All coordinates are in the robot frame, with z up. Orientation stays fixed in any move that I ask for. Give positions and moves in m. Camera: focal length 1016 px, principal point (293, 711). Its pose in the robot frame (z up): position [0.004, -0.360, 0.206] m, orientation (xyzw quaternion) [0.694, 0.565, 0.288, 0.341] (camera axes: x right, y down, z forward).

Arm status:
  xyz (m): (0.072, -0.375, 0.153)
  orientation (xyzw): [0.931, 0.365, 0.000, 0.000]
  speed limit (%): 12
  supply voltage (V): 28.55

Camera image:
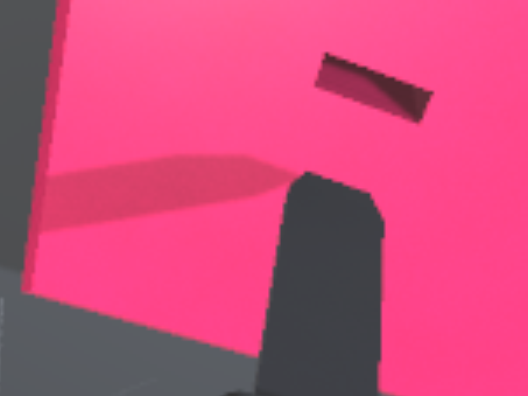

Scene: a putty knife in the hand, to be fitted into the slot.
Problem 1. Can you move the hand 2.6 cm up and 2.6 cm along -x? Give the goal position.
(0.046, -0.375, 0.179)
